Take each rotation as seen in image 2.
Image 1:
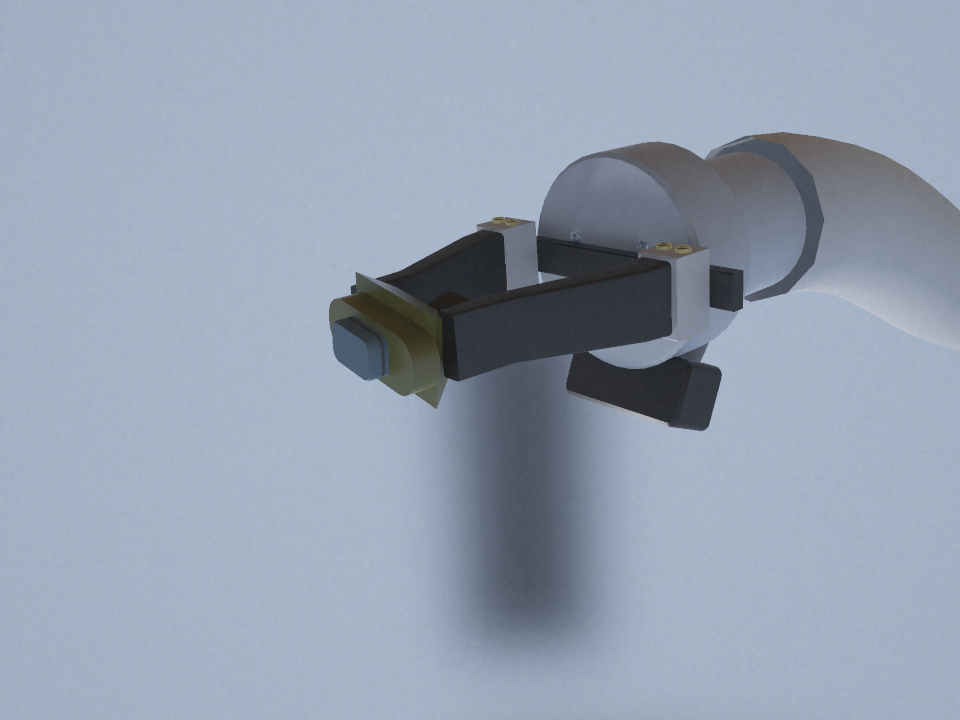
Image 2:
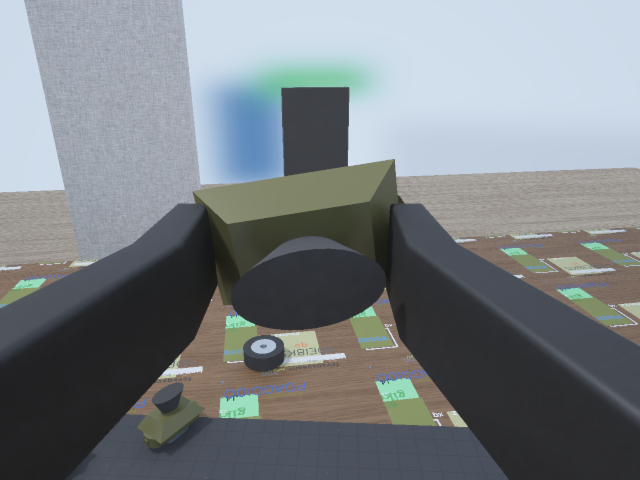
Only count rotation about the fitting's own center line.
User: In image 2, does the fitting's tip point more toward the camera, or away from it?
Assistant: Away

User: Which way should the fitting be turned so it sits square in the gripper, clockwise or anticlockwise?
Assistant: Clockwise

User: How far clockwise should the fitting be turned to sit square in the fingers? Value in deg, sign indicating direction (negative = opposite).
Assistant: 8
